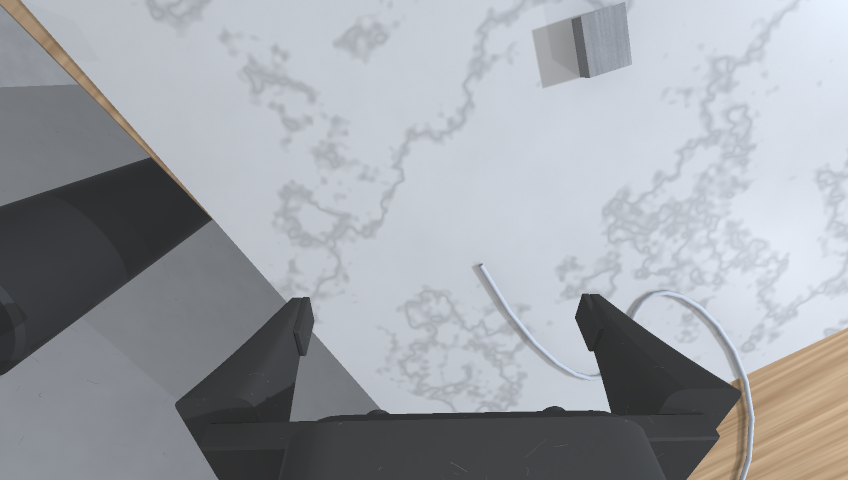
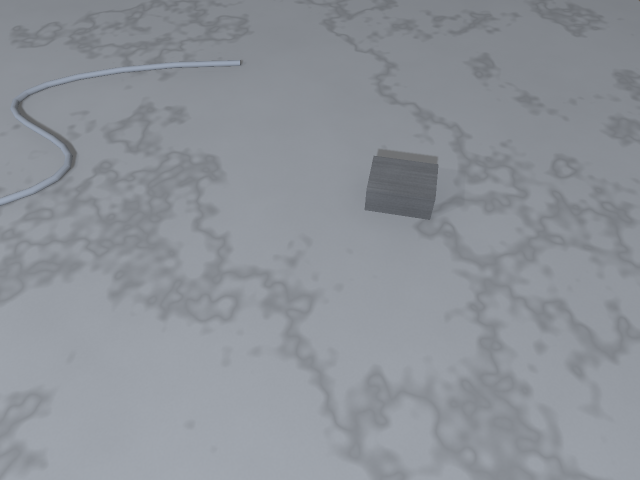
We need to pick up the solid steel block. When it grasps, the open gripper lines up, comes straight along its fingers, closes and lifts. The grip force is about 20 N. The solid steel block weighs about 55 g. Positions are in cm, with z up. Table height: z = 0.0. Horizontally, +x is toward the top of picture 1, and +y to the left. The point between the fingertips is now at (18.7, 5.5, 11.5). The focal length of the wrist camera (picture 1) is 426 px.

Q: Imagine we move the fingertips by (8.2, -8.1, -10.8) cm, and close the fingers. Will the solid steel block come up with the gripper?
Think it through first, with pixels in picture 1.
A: Open fingertips: (516, 39) and (685, 40)
Their height above the table: 0.7 cm
Way in: clear.
The fingers overlap it by 0.7 cm from their tips.
Width at the pads: 2.4 cm
Once gripped, the pads press on it head-on.
Weight: about 55 g
Center of mass: (601, 41)
The pads can hold that.
Answer: Yes.

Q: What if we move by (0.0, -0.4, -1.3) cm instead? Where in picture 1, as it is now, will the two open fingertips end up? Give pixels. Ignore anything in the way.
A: (331, 287) and (574, 284)

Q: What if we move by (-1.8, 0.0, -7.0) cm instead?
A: (348, 266) and (519, 264)

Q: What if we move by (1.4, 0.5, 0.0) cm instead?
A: (289, 266) and (566, 263)

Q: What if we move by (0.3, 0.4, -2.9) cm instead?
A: (318, 260) and (539, 258)
